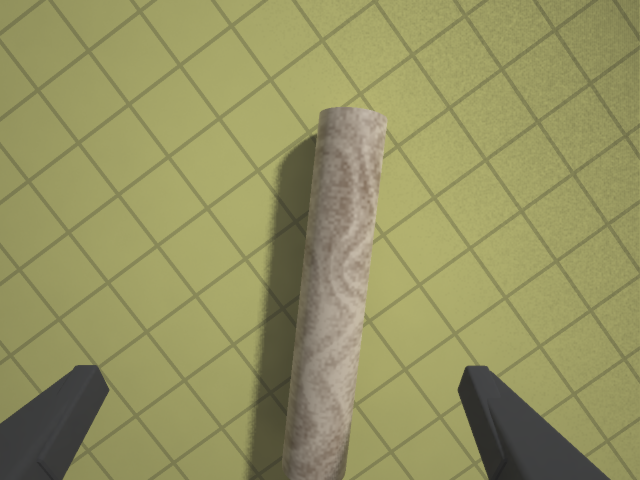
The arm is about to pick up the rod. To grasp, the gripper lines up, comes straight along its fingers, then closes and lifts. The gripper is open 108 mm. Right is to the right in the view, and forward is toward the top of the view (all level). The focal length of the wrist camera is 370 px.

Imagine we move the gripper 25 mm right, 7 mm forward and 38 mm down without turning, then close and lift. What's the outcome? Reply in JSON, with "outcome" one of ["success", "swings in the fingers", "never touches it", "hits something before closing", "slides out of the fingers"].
{"outcome": "success"}

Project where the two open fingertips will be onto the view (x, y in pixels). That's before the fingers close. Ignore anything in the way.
(220, 321) and (486, 321)

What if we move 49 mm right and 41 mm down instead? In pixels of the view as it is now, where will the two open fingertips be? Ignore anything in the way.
(281, 333) and (540, 334)
